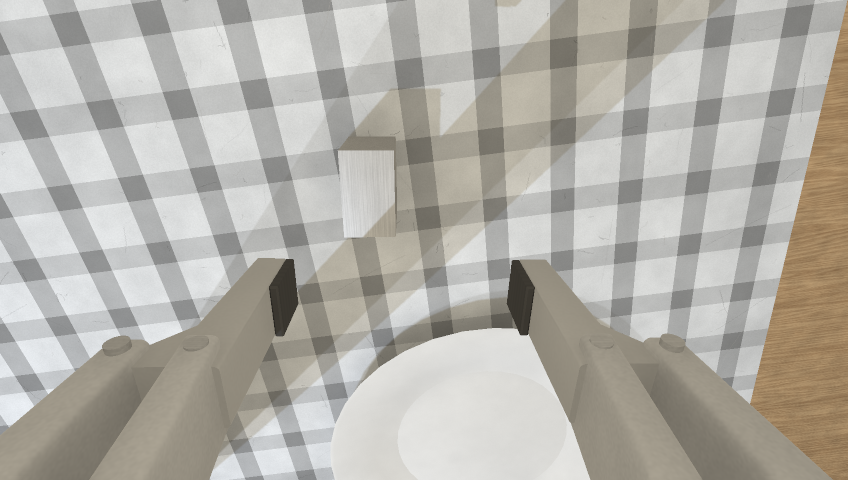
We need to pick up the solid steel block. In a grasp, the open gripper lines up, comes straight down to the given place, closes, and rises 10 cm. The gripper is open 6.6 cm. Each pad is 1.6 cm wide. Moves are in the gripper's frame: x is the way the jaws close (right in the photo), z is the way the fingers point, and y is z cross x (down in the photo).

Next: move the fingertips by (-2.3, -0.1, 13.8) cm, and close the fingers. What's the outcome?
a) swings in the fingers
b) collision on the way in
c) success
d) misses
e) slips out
c

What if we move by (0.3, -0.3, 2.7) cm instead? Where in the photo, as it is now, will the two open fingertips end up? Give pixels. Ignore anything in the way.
(321, 239) and (501, 240)
